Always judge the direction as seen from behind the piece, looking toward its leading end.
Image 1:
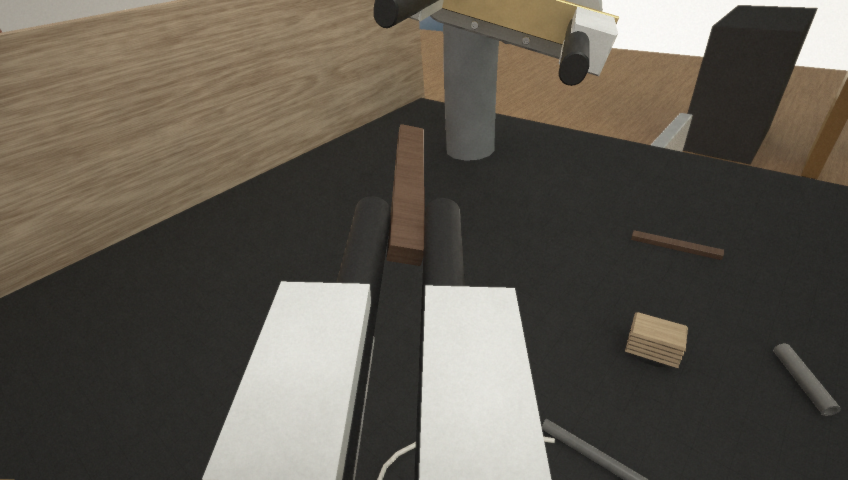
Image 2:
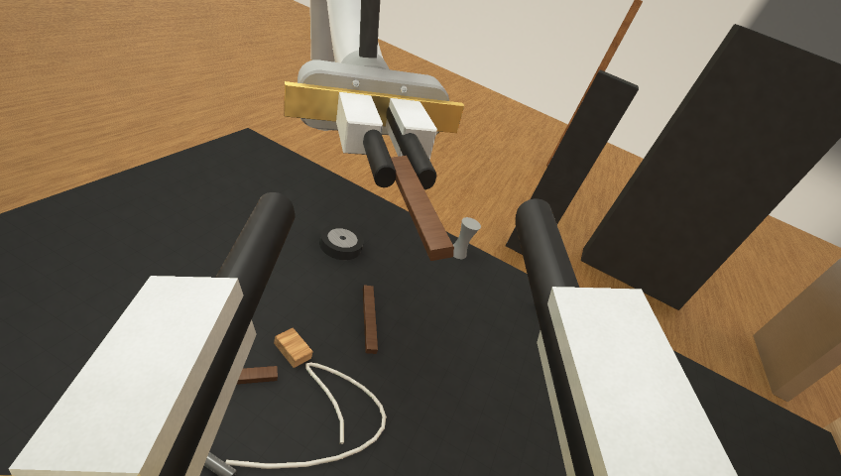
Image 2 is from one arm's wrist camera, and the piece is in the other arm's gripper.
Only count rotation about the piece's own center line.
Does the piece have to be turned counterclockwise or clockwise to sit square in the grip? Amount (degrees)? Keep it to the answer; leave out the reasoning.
11.6° counterclockwise
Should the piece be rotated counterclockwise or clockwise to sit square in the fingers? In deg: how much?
11.6° counterclockwise
